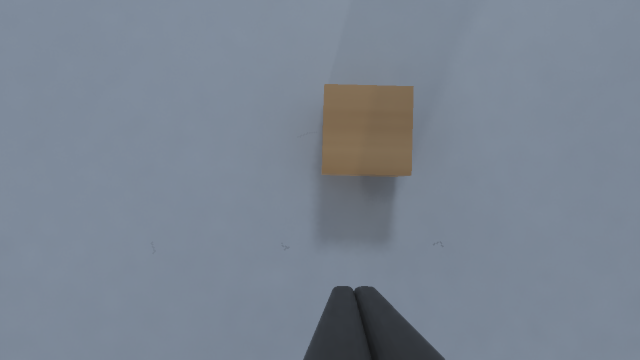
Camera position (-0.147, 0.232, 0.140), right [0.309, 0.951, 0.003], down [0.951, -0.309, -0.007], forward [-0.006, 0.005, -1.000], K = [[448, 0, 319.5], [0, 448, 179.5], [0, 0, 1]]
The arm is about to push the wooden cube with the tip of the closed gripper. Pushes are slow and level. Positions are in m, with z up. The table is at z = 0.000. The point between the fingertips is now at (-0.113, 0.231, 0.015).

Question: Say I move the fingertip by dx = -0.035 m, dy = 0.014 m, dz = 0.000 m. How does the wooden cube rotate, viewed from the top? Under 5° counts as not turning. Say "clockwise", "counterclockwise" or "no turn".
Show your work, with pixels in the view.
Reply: The push goes from (353, 298) to (362, 164).
In the view, it goes mostly up.
The center of mass is at (363, 134).
The push's line passes through the center of mass.
Pushing up, through the center of mass, slides it with almost no turn.
Answer: no turn

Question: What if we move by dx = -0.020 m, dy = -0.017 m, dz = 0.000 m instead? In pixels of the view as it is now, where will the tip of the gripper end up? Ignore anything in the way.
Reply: (273, 249)
